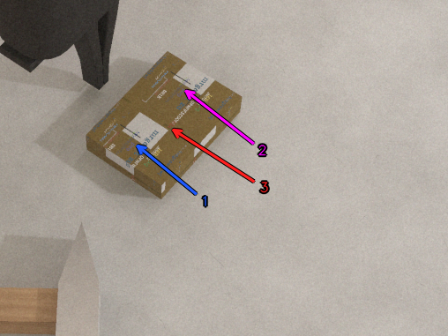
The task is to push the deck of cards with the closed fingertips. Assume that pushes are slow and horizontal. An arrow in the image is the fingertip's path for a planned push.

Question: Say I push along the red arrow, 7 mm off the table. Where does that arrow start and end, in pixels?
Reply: From [253, 181] to [173, 130]

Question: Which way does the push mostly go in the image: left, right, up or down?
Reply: left

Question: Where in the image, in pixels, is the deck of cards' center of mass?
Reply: [164, 123]

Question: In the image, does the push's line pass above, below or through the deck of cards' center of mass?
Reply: Through it

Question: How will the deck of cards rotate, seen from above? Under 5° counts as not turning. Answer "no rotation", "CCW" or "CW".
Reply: no rotation
